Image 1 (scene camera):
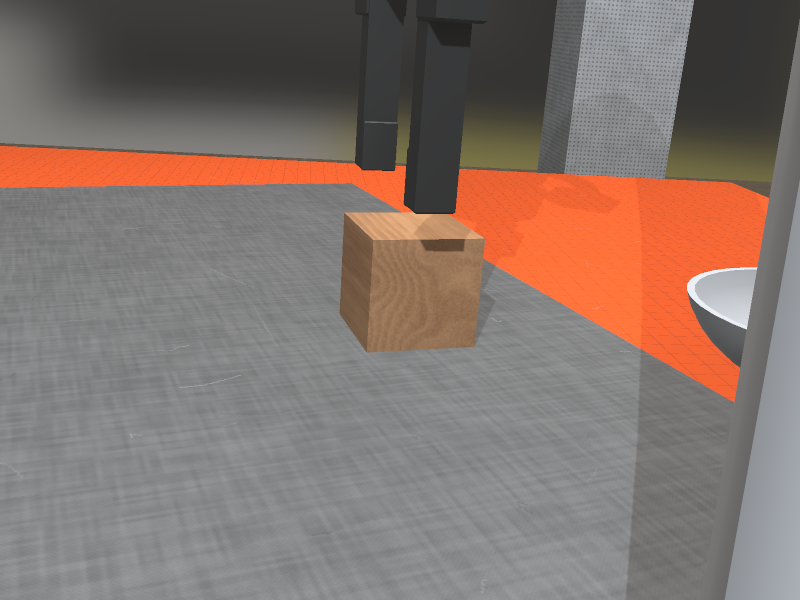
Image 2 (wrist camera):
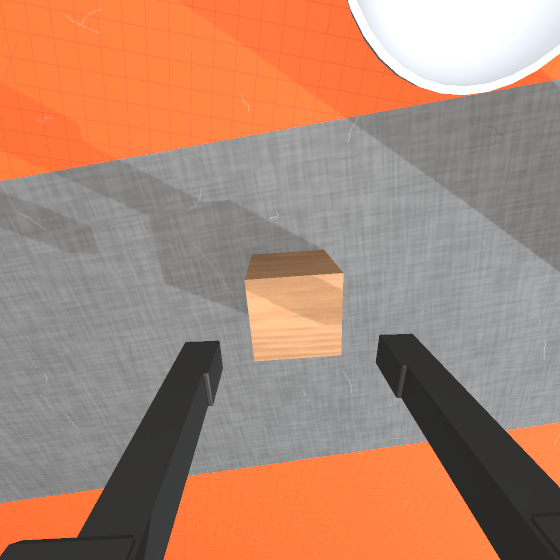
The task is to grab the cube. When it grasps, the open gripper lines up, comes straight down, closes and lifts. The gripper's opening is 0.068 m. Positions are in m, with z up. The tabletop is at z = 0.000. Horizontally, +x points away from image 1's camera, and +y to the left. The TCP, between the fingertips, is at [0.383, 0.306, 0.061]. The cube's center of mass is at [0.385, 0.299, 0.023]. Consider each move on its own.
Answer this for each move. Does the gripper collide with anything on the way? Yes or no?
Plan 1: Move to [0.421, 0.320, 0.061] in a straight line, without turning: No
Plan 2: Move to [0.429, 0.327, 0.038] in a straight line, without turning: Yes
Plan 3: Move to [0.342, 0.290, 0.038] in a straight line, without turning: Yes
